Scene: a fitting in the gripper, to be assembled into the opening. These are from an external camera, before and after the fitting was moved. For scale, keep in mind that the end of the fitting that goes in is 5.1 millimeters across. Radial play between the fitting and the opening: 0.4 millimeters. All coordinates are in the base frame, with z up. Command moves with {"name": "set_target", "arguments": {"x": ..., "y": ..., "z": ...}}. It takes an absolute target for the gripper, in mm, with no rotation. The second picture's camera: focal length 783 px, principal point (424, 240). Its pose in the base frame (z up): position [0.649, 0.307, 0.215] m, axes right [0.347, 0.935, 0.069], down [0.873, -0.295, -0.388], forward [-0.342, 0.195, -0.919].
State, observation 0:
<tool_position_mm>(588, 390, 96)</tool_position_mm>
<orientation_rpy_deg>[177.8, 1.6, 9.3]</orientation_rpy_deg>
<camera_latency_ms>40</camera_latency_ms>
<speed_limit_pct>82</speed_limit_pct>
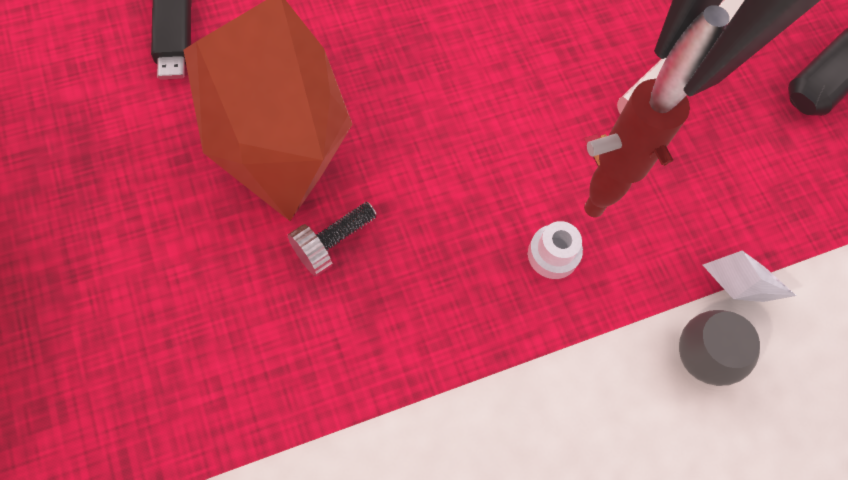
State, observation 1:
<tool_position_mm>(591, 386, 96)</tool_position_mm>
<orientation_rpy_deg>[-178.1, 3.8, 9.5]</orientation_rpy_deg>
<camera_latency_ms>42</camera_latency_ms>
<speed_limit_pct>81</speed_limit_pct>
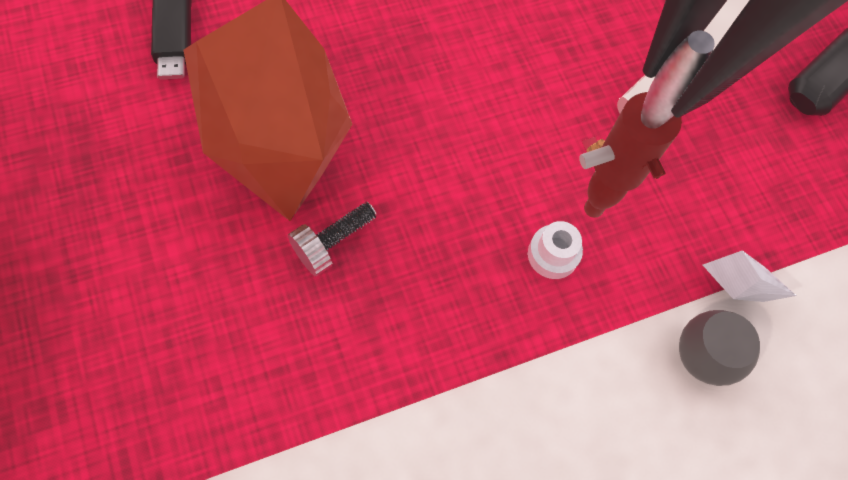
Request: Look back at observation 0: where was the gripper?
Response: (588, 390, 96)
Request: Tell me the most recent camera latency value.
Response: 42 ms
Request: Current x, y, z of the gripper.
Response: (591, 386, 96)
